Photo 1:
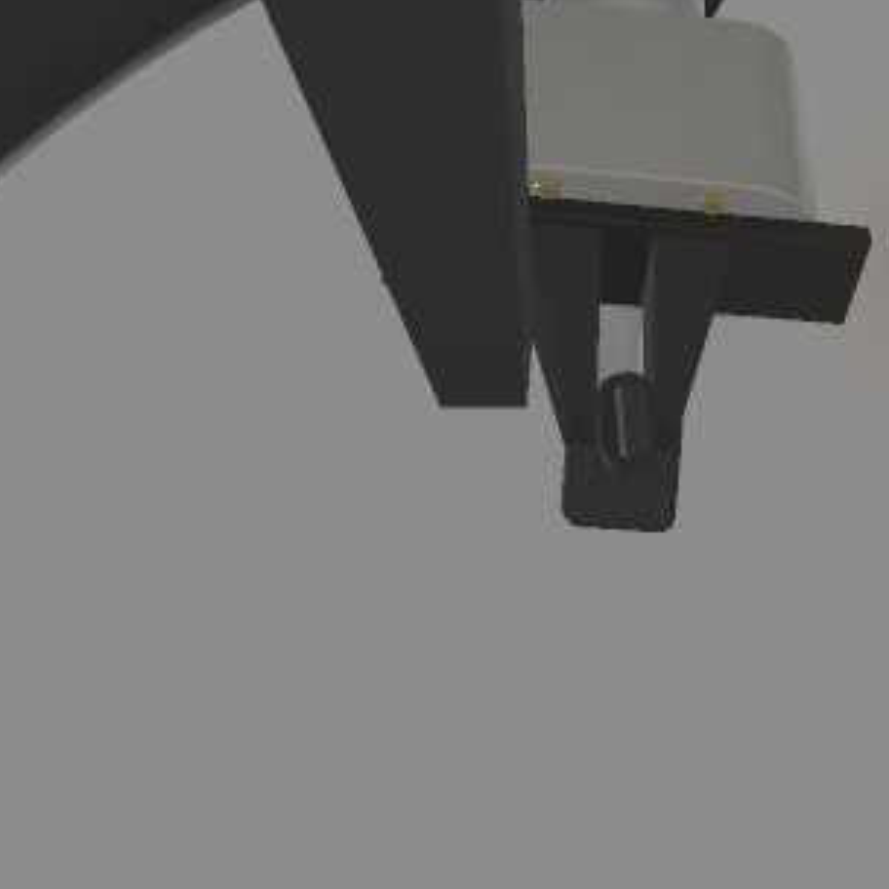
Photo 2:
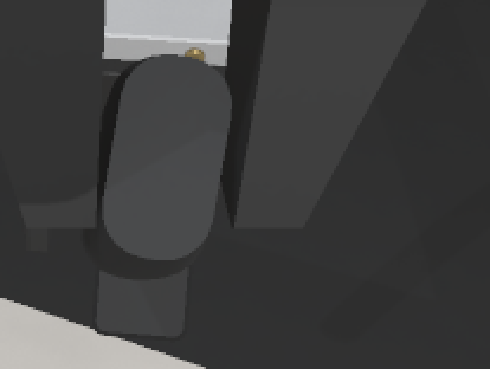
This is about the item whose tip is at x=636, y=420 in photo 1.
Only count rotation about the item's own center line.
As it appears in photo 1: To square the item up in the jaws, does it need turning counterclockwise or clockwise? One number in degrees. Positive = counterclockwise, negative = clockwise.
-10
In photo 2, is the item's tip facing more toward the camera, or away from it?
Away
